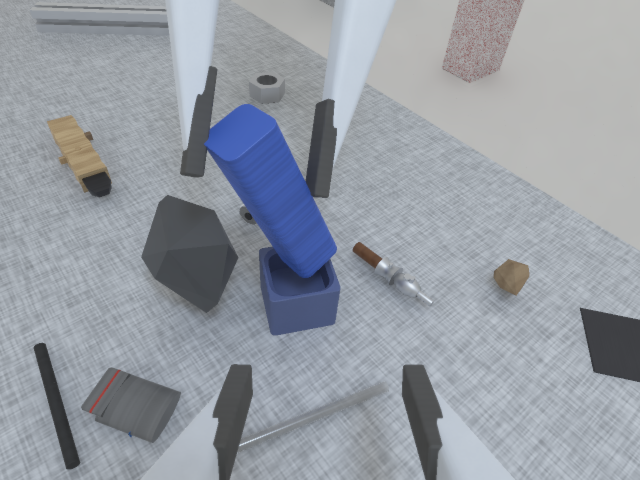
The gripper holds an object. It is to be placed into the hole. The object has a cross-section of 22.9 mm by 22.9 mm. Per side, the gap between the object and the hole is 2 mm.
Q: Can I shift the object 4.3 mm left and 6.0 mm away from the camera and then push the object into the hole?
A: No. That move goes the wrong way. Swing the object's back end 20° right and 8° away from the camera, pivoting on its tip. Roll it 26° clockwise, as seen from its back end. Move the object 4.3 mm left and 6.0 mm towards the camera. Then slide it straight in.
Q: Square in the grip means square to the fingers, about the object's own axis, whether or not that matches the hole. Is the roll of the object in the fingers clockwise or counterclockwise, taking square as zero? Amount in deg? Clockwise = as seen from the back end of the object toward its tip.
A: counterclockwise, 28°
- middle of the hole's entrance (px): (298, 268)
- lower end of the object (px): (308, 252)
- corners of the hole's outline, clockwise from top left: (265, 252), (318, 244), (333, 285), (276, 295)
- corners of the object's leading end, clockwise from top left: (277, 256), (311, 225), (341, 248), (305, 281)
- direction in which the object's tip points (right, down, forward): [0.29, 0.56, 0.77]
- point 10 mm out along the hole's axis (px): (299, 254)
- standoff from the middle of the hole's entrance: 5.1 mm
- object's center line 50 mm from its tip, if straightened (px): (313, 169)
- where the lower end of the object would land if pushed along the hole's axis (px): (308, 259)
